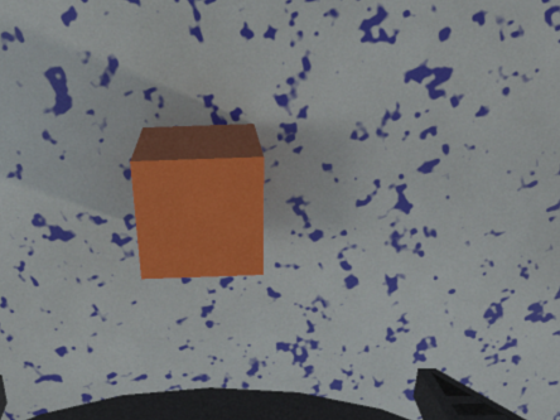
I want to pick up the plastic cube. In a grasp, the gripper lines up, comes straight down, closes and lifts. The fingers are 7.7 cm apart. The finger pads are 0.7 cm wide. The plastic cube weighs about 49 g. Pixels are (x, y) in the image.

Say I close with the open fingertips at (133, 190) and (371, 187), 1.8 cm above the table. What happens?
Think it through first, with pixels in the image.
Way in: clear.
The fingers overlap it by 2.0 cm from their tips.
Width at the pads: 3.7 cm
Once gripped, the pads press on it head-on.
Weight: about 49 g
Center of mass: (200, 197), 0.3 cm horizontally from the middle of where it's gripped
The pads can hold that.
Answer: It's held firmly, and lifts cleanly.
